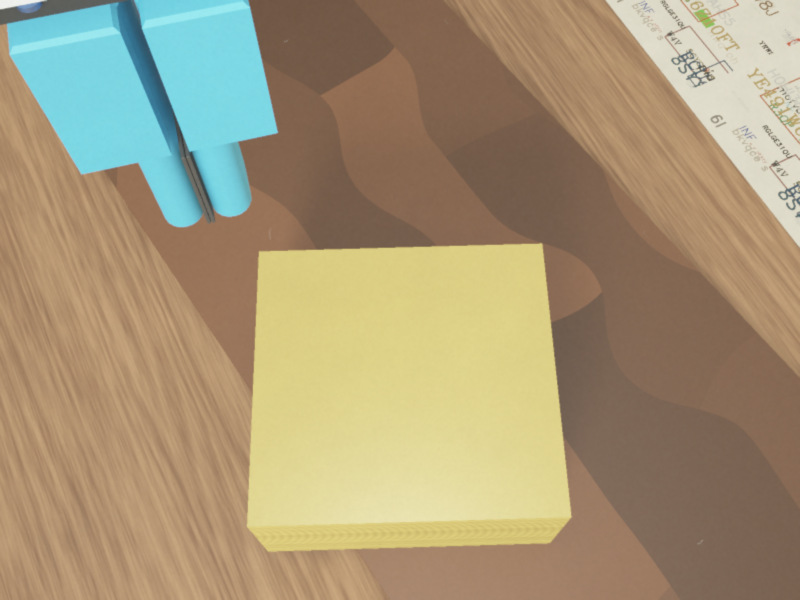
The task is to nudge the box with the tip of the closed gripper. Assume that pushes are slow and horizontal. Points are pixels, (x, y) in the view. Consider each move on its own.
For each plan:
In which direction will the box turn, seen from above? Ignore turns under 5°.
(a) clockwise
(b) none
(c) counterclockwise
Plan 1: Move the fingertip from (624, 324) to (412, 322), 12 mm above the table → c
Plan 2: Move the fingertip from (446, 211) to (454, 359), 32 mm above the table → a
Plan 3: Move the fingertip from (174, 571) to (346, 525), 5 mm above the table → c
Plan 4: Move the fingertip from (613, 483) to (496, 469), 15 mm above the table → a
